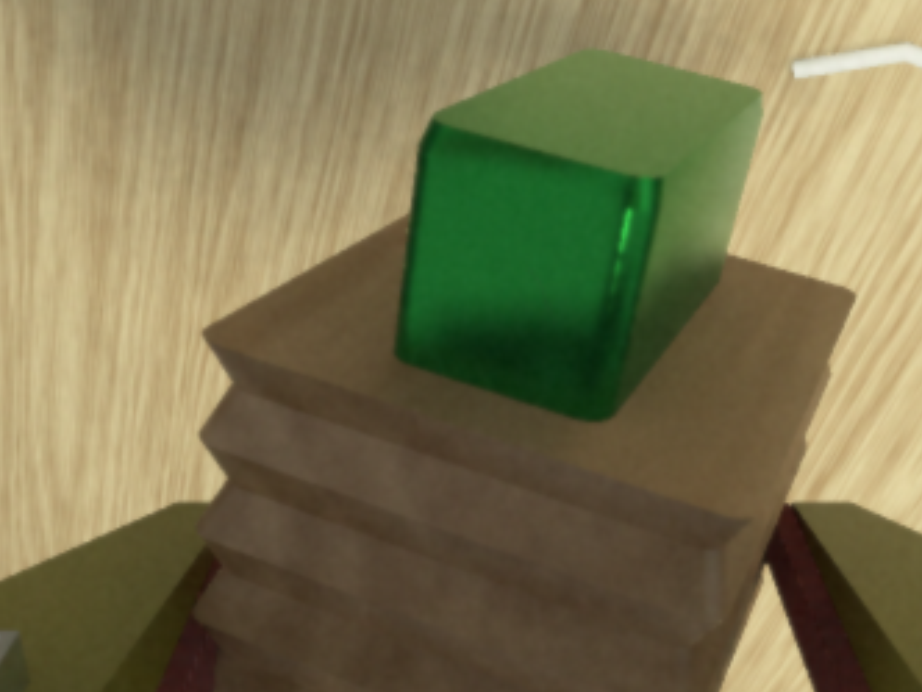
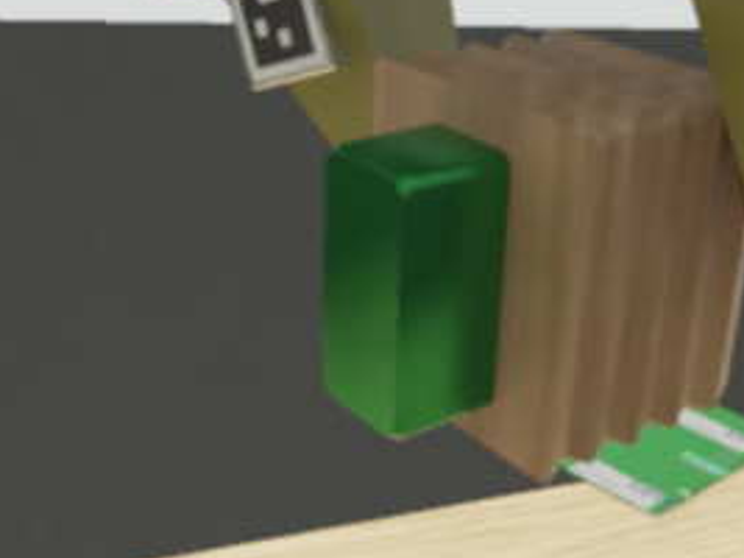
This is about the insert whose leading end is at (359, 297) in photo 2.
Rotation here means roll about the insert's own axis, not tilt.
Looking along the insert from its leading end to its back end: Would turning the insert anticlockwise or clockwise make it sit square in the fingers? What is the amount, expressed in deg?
Anticlockwise, 22°
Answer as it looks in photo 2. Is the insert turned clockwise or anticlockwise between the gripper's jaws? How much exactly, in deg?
Clockwise, 22°
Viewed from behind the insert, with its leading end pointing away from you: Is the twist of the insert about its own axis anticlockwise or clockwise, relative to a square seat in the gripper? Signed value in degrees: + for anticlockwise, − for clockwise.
22
